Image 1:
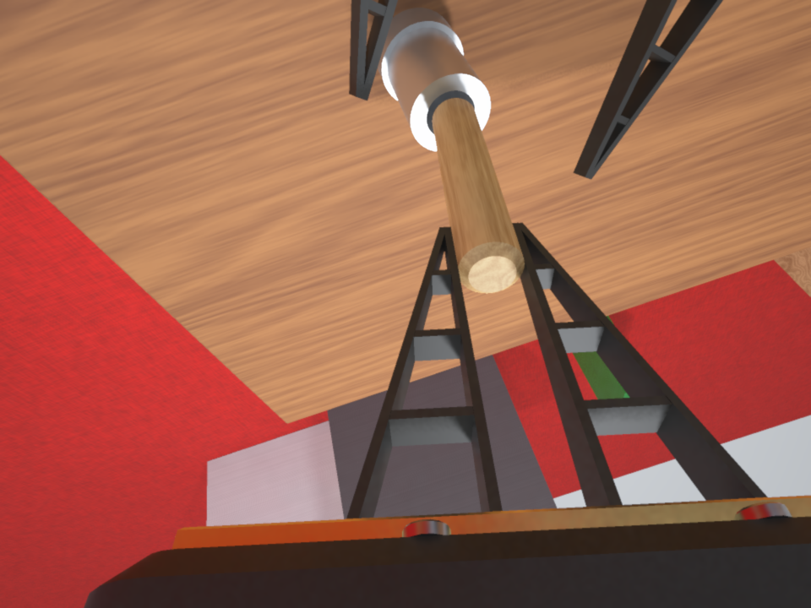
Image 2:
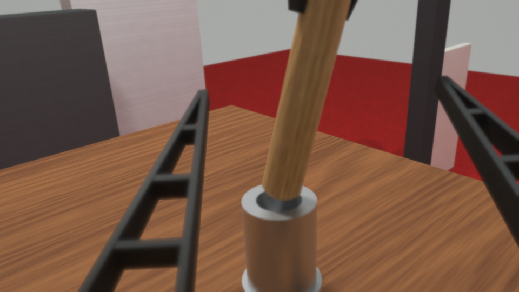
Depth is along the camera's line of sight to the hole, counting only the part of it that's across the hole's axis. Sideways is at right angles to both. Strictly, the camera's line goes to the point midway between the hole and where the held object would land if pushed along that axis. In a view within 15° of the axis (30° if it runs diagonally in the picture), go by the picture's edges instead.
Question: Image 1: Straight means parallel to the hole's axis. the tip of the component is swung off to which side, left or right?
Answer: right
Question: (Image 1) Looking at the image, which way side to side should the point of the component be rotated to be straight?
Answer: Left
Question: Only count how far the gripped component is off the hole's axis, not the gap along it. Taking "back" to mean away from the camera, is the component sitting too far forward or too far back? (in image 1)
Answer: too far forward
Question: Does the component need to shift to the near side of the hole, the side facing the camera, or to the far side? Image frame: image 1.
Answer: far
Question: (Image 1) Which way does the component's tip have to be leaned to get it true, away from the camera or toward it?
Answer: Toward
